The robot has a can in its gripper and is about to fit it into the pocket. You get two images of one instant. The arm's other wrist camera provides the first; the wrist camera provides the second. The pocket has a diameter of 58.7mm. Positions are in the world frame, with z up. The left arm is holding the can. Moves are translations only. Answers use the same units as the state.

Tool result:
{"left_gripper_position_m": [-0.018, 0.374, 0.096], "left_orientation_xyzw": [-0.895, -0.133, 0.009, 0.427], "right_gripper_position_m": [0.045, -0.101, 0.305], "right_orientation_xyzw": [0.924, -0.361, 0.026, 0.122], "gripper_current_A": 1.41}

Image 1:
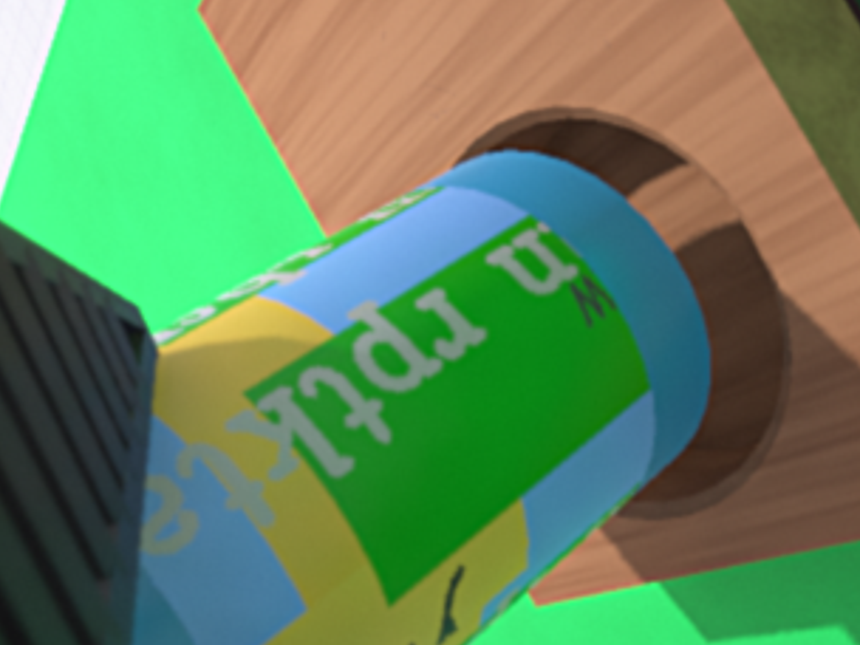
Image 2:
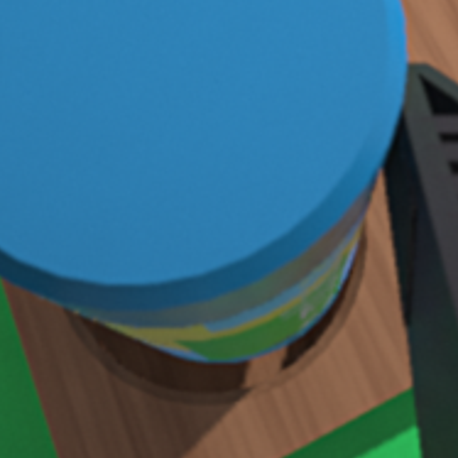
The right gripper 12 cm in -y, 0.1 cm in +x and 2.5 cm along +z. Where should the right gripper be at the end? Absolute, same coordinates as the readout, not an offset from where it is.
[0.046, -0.221, 0.330]

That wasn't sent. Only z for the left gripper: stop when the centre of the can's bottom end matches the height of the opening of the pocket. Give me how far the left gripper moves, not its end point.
[0.000, 0.000, -0.004]
